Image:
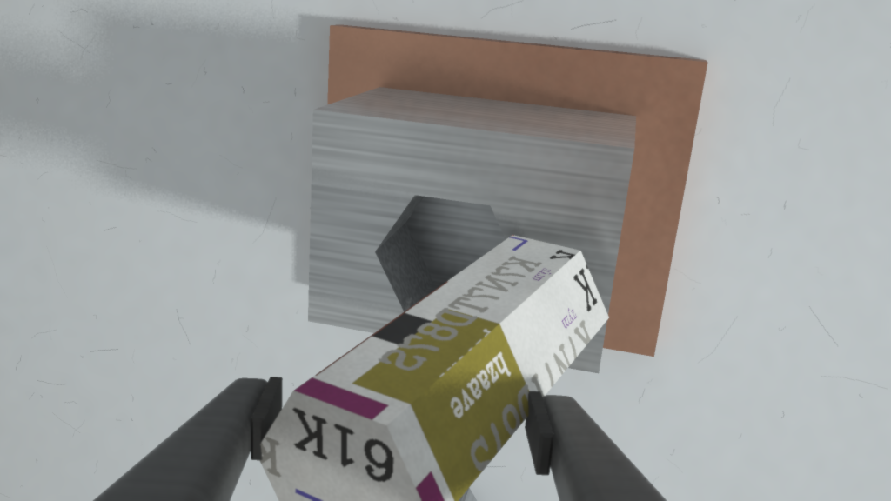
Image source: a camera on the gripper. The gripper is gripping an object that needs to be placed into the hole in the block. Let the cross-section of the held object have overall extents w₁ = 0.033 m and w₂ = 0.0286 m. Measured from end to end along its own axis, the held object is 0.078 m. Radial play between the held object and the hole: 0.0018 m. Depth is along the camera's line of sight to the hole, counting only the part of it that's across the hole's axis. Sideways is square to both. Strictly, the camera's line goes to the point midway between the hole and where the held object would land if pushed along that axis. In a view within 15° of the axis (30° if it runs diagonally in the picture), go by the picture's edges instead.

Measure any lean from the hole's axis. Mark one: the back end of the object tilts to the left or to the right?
left
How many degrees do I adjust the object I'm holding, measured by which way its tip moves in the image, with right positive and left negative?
-13°
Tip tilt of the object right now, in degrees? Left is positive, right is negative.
-13°
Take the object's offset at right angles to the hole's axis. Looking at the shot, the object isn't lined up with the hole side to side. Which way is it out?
Right
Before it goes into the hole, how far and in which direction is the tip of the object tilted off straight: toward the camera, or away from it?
9° toward the camera
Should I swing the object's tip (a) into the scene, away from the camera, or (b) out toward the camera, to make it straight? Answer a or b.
a
